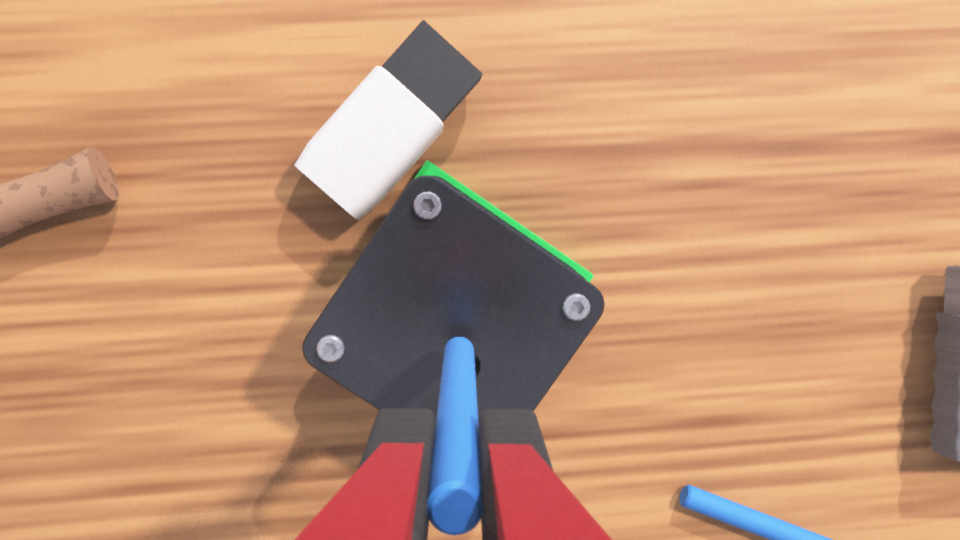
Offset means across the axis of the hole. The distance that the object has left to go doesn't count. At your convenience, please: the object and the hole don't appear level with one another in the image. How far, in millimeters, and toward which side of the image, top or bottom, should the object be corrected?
Toward the bottom, 5.0 mm

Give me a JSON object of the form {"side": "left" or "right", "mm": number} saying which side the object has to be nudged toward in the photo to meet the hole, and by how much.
{"side": "right", "mm": 1.1}

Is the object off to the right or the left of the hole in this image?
The left

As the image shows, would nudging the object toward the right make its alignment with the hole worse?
No
